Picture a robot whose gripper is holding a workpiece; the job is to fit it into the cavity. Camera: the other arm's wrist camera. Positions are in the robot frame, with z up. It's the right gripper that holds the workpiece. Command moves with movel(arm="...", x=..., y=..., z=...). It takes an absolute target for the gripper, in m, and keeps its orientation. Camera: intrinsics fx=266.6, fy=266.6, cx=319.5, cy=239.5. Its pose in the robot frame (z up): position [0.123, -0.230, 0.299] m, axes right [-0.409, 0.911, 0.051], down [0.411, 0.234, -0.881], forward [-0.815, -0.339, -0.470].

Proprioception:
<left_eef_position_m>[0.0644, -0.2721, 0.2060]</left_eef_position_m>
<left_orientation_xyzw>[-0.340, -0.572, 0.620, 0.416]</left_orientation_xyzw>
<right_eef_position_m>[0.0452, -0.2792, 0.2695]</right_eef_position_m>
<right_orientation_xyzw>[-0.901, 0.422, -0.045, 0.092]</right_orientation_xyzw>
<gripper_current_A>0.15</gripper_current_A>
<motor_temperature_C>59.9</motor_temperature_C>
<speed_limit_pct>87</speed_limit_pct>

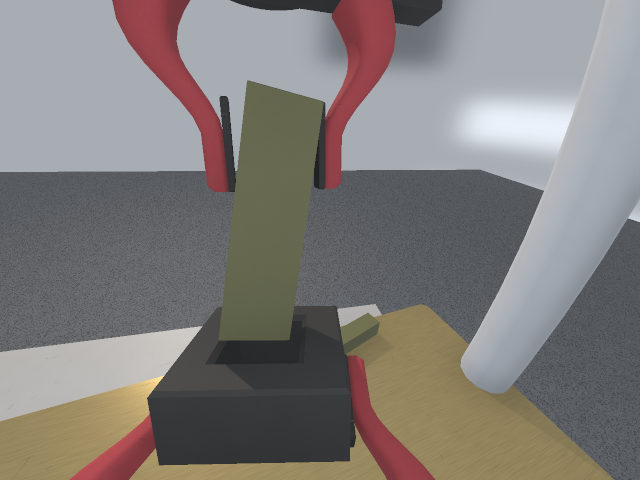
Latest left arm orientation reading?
[-0.340, -0.572, 0.620, 0.416]

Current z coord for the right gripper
0.2695 m
